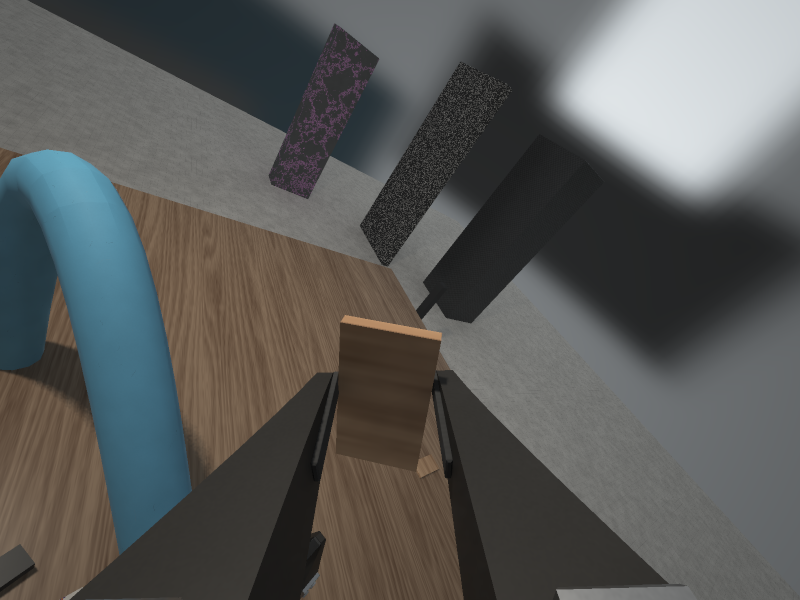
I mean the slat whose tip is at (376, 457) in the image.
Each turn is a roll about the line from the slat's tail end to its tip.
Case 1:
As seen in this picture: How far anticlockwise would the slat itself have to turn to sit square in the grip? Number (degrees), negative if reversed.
11

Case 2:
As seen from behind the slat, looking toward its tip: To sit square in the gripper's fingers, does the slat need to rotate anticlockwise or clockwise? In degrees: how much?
11° anticlockwise

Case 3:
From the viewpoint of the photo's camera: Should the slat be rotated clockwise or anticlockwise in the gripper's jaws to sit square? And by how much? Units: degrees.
11° anticlockwise
